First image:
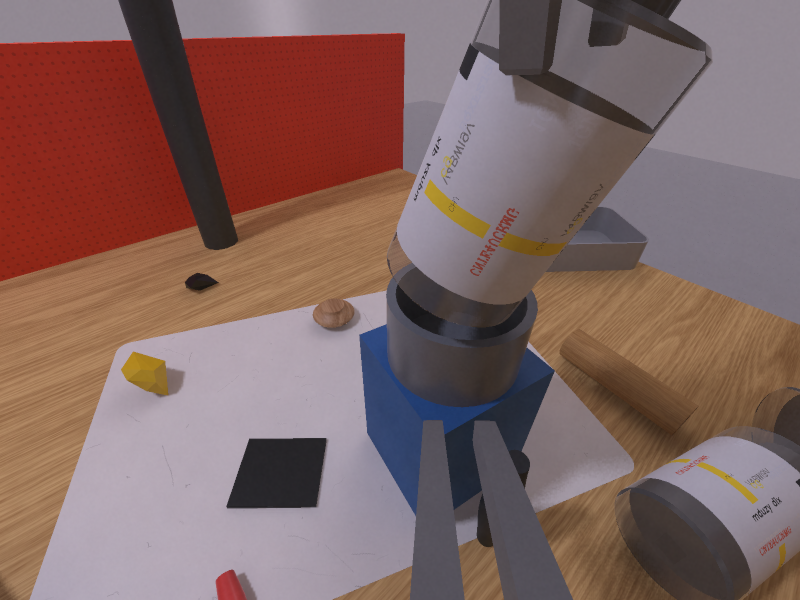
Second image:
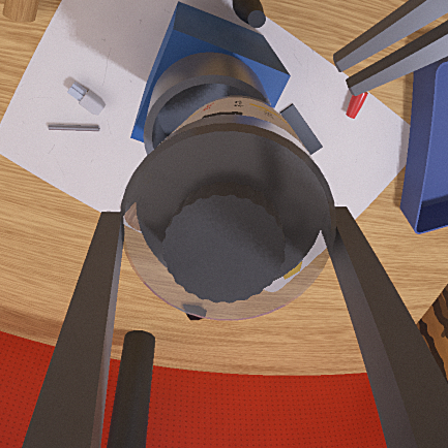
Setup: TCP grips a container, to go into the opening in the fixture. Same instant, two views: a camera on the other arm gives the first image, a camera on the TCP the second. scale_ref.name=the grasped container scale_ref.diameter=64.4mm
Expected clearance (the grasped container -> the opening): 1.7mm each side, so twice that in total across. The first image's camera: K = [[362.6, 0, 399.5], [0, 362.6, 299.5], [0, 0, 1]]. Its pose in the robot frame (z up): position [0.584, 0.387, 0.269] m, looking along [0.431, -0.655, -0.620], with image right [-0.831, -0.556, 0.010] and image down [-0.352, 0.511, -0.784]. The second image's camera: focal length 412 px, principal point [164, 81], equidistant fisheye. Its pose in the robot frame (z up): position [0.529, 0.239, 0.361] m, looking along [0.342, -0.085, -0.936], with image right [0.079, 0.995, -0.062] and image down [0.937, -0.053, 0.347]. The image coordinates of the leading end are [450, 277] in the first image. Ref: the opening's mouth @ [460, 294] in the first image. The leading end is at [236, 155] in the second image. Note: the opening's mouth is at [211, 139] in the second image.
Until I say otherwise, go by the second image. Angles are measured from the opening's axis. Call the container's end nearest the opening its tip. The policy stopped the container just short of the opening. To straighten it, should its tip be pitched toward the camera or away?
Its tip should be pitched toward the camera.
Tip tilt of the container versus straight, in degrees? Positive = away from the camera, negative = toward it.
+19°
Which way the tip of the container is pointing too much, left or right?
It points too much to the right.
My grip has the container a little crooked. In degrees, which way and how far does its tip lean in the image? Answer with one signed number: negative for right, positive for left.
-5°
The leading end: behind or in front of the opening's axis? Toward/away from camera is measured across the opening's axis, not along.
Behind
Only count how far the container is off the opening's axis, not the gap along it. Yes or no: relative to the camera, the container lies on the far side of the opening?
Yes
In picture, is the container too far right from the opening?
Yes
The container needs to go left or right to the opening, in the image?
Left
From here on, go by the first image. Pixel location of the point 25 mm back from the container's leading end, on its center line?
[475, 234]
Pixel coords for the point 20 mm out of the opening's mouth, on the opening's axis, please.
[465, 261]
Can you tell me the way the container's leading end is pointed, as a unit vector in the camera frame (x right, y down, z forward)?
[-0.33, 0.69, 0.64]
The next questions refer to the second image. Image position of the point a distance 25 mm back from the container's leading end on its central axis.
[235, 166]
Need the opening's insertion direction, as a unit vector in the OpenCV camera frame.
[0.06, -0.35, 0.94]
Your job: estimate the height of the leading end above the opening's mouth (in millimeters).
17.4
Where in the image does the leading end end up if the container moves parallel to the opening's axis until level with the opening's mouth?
[233, 139]
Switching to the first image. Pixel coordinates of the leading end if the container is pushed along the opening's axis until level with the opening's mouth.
[447, 305]
